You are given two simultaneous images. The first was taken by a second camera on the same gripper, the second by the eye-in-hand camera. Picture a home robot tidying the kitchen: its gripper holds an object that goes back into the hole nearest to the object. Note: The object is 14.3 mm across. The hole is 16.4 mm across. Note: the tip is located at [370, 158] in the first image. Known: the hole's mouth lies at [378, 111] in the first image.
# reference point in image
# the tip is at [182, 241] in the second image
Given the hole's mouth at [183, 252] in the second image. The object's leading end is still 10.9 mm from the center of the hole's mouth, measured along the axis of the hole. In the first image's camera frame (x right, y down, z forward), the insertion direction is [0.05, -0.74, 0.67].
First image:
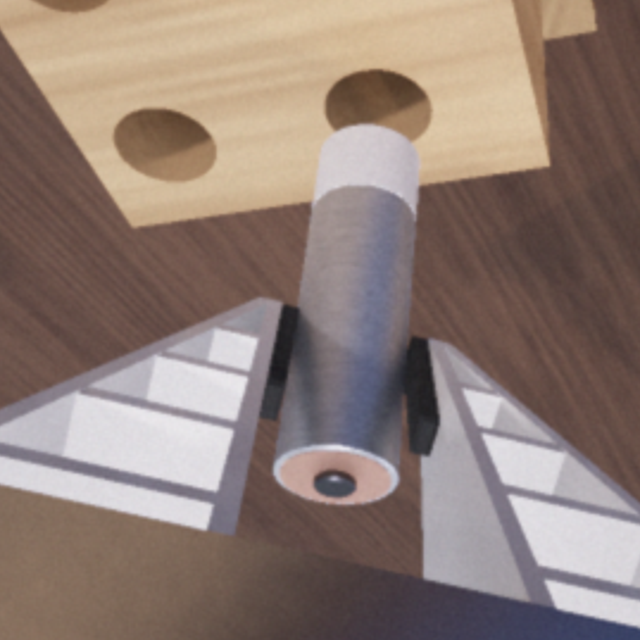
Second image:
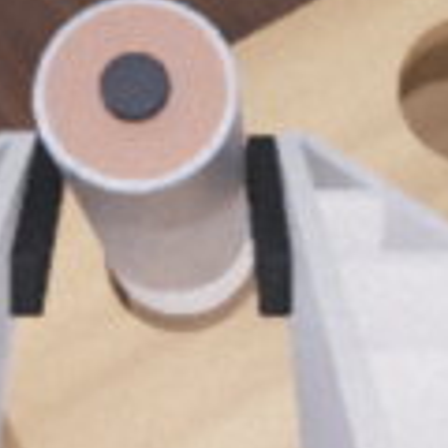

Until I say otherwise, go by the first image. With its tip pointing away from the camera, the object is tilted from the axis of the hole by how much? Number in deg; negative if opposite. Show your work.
Tip at [370, 158]
50 mm back along its center line: [335, 478]
If it were straight, that would be at [338, 470]
The difference has a component of 8.9 px away from the camera
At about 4.32 px/mm, that's 8.9 / 4.32 = 2.1 mm
Its tail end leans asin(2.1 / 50) = 2° that way, so its tip points towards the camera
Answer: -2
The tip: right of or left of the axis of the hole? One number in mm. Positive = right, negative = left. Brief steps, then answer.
Tip at [370, 158], hole at [378, 111]
Gap along the axis ≈ 10.9 mm
Pushed straight in, it lands at [375, 107]
Its miss has a component of 3.2 px left
Scale that way ≈ 6.65 px/mm
Offset = 3.2 / 6.65 = 0.5 mm
Answer: -0.5
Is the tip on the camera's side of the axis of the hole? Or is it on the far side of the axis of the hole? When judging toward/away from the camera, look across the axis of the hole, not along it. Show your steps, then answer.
Tip at [370, 158], hole at [378, 111]
Gap along the axis ≈ 10.9 mm
Pushed straight in, it lands at [375, 107]
Its miss has a component of 3.5 px towards the camera
Scale that way ≈ 4.94 px/mm
Offset = 3.5 / 4.94 = 0.7 mm
Answer: camera's side
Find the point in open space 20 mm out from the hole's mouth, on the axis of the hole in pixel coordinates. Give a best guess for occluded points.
[368, 208]
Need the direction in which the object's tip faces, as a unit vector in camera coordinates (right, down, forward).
[0.06, -0.77, 0.64]
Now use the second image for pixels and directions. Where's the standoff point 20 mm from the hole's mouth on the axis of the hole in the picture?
[169, 217]
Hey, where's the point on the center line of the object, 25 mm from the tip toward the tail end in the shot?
[162, 178]
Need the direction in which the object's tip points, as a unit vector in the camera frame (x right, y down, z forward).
[0.04, 0.35, 0.93]
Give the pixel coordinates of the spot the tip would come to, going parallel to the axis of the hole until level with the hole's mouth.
[188, 258]
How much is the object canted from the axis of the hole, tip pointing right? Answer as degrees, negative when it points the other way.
0
